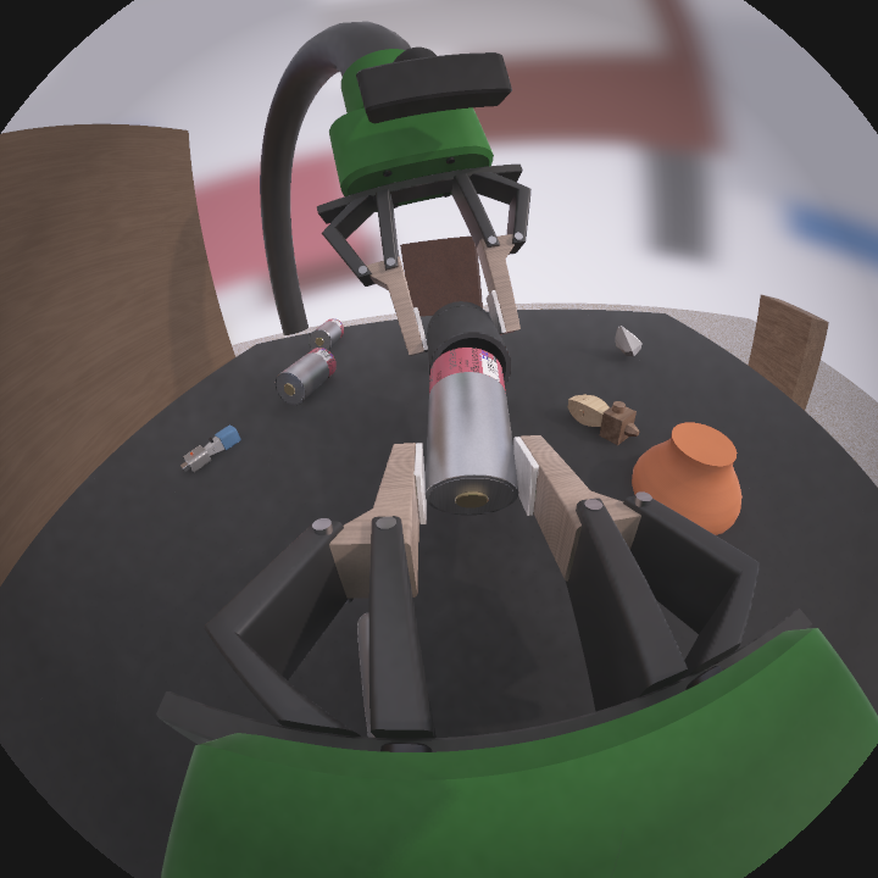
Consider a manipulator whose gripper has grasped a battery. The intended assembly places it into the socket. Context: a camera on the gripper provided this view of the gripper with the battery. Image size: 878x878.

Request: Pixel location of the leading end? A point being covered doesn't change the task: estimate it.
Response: (466, 374)
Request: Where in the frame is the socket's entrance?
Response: (471, 370)
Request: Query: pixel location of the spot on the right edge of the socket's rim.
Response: (505, 362)
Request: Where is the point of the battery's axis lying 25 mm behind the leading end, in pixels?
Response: (468, 417)
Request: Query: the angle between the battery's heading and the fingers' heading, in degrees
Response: 32
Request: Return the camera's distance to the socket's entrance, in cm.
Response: 15.7 cm
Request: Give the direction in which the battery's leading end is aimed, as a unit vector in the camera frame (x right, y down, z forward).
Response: [0.02, -0.82, 0.57]
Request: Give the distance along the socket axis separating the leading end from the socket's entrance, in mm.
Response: 4.0
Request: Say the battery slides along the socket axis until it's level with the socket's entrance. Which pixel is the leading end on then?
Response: (465, 370)
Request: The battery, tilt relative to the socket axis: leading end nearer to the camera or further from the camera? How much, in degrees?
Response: 13° nearer
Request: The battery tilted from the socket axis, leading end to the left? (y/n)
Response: no
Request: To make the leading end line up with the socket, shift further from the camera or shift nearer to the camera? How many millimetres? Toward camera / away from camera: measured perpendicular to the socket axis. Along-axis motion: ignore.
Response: 0.7 mm further
